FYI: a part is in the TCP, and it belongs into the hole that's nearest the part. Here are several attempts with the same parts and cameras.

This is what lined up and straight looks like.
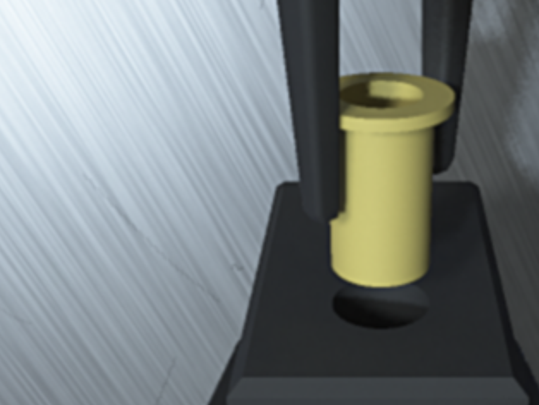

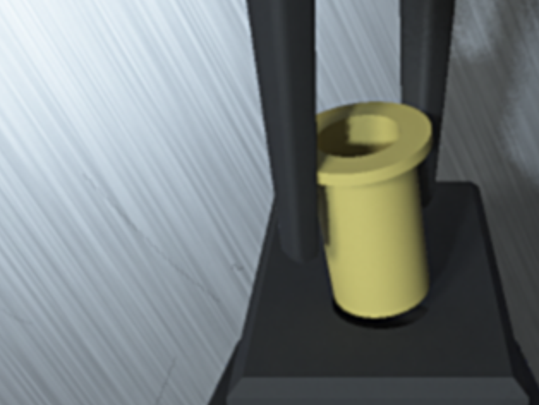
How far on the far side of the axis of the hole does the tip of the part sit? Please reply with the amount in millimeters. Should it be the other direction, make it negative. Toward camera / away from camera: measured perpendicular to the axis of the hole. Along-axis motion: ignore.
0.1

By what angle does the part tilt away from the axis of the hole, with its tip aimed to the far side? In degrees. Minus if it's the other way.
8
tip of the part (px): [381, 286]

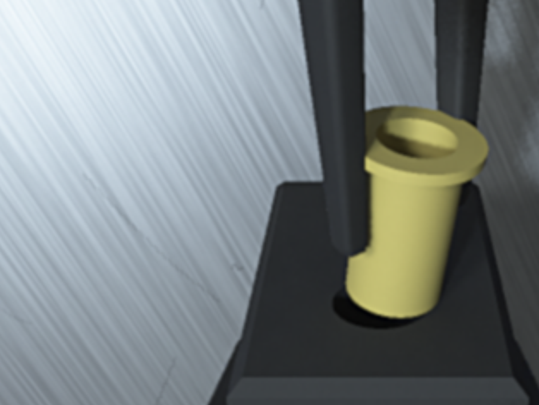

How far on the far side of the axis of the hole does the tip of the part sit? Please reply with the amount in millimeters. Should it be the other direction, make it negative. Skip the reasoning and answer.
2.4

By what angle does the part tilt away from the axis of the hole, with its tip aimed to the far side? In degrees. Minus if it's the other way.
6
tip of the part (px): [393, 287]

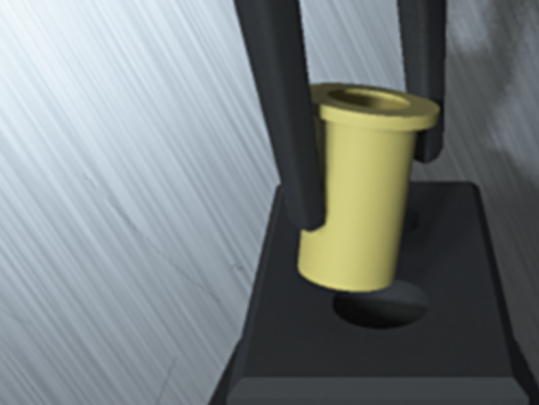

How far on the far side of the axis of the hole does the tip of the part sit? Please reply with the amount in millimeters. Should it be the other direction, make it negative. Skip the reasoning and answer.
-0.9

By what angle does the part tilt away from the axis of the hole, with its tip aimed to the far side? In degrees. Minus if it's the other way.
-7
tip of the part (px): [347, 270]
